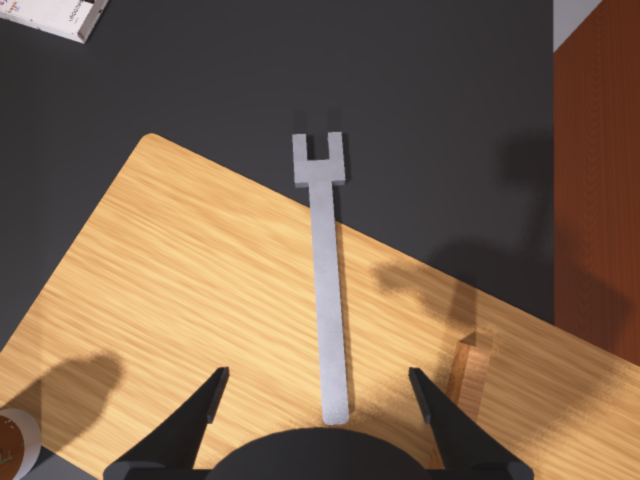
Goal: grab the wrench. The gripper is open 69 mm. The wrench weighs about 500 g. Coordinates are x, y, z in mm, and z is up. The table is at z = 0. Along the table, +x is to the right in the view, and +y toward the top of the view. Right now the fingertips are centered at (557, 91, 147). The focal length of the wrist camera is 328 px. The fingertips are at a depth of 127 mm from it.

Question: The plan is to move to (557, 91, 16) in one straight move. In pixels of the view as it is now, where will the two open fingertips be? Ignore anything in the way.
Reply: (274, 337) and (363, 337)

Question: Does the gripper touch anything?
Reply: No.
